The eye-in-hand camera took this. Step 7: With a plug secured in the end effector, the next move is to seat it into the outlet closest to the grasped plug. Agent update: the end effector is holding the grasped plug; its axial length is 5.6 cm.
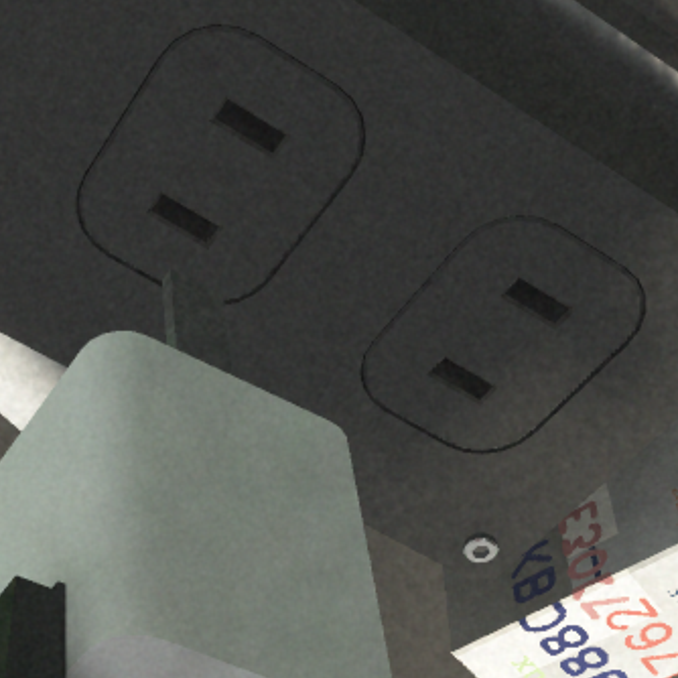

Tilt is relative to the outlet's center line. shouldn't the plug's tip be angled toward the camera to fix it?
no

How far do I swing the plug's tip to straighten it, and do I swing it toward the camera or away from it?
3.7°, away from the camera

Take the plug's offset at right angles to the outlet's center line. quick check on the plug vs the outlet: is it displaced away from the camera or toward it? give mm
away from the camera, 9 mm

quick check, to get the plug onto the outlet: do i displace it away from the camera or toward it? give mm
toward the camera, 9 mm

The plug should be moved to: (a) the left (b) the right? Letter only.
b

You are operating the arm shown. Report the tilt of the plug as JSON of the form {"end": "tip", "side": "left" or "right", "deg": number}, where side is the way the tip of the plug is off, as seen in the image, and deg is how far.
{"end": "tip", "side": "left", "deg": 6.6}

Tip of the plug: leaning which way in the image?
Left

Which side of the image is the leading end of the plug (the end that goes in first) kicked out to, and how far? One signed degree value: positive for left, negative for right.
6.6°
